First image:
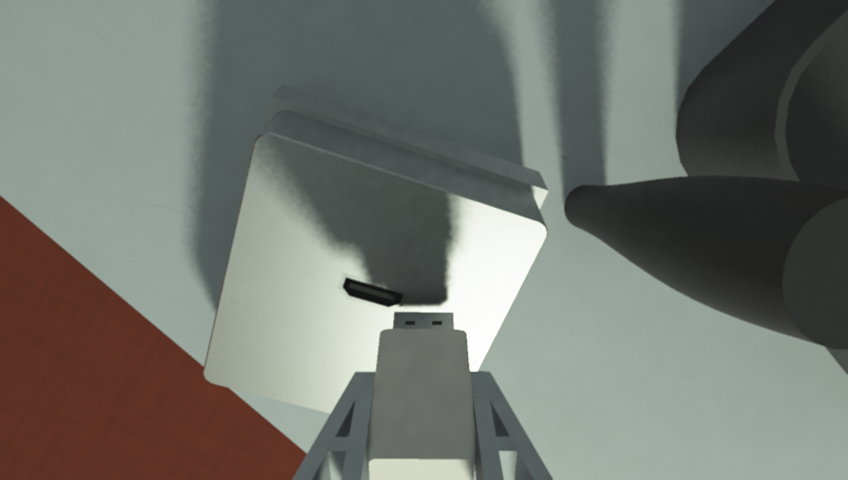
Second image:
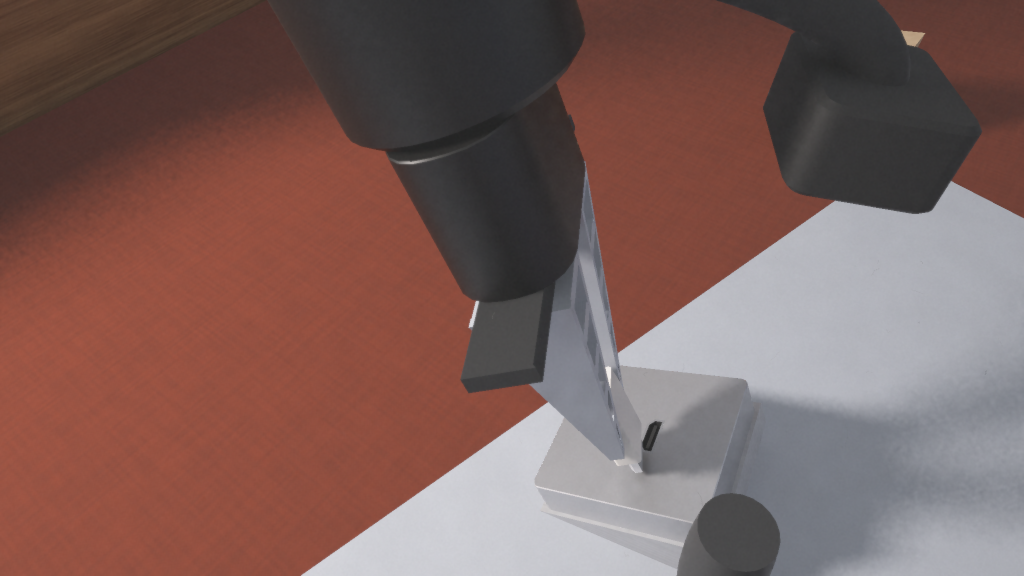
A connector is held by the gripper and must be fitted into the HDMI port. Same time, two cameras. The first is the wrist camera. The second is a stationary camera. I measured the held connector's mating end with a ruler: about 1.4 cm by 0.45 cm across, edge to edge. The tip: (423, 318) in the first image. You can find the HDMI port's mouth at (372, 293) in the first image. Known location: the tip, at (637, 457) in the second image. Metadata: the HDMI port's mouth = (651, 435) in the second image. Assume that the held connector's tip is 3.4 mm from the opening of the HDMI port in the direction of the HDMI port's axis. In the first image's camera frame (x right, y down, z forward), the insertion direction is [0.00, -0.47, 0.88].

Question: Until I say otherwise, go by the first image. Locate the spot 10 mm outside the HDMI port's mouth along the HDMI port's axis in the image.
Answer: (368, 318)
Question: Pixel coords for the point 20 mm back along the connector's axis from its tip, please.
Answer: (422, 380)
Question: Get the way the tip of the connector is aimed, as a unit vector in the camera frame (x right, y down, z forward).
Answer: [0.01, -0.53, 0.85]
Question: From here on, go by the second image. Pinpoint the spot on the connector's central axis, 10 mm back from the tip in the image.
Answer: (628, 442)
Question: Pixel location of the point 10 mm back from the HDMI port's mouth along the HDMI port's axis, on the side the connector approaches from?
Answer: (644, 420)
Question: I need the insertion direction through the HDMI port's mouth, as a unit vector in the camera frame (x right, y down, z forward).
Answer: [0.37, 0.72, 0.58]
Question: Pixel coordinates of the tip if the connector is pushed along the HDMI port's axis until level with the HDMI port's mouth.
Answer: (639, 462)
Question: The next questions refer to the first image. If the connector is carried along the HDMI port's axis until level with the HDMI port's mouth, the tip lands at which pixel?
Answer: (423, 310)
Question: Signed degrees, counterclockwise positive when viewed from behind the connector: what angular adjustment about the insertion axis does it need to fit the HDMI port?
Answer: -19
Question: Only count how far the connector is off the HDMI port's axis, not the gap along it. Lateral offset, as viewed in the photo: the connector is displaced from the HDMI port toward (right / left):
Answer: Right
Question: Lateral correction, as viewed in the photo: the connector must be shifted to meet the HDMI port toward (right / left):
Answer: Left
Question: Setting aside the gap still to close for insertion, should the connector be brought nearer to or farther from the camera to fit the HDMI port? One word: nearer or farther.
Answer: nearer
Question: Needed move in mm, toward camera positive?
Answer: 4 mm
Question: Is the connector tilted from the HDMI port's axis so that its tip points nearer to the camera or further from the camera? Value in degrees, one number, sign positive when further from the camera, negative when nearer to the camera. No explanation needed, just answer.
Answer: -4
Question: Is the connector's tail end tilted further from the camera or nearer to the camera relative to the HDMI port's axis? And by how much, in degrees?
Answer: 4 degrees further
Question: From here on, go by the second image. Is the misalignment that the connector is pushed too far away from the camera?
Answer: No
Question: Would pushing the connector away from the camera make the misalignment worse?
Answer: No
